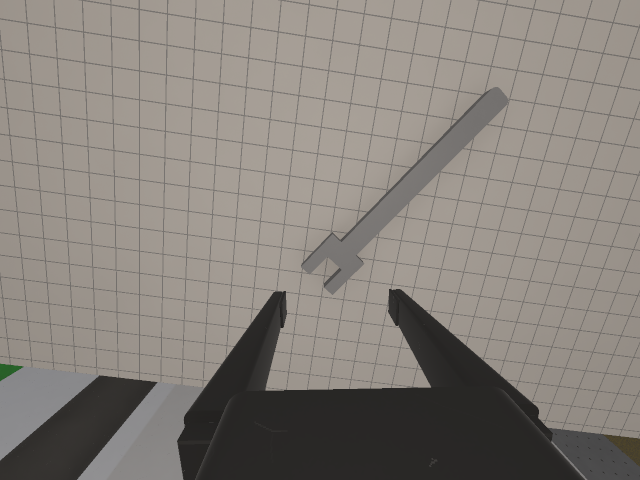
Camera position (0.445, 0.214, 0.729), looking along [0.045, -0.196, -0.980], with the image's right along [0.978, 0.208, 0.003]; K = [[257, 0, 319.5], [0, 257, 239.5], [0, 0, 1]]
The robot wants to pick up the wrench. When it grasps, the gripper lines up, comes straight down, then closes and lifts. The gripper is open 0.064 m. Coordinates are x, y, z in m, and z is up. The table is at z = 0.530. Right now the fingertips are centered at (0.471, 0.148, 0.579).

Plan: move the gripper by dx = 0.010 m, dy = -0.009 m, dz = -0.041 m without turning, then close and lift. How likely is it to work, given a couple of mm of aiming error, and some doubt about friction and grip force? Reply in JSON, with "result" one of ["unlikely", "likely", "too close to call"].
{"result": "too close to call"}
